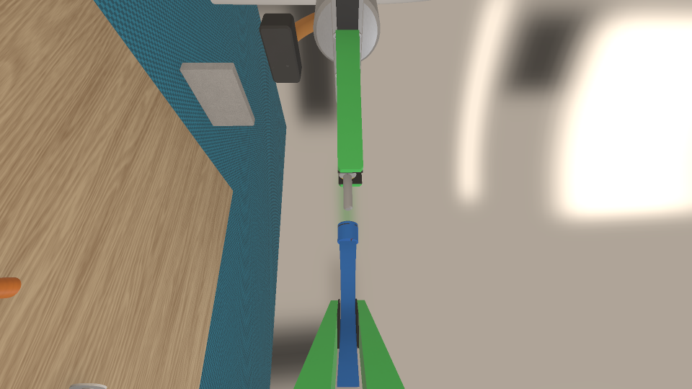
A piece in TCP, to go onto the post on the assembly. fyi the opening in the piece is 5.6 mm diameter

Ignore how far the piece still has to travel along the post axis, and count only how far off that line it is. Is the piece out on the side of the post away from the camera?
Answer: Yes
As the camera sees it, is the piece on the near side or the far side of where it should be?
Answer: the far side
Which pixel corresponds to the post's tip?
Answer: [348, 209]
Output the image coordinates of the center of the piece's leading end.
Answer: [347, 224]
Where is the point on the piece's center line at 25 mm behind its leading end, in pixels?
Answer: [347, 268]
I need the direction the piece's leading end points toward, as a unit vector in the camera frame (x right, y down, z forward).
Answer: [0.00, -0.86, 0.50]
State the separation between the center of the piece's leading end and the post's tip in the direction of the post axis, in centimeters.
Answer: 0.52
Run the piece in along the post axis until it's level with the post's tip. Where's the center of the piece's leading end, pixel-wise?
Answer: [347, 216]
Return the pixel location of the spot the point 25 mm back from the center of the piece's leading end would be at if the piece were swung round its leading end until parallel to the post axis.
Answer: [348, 268]
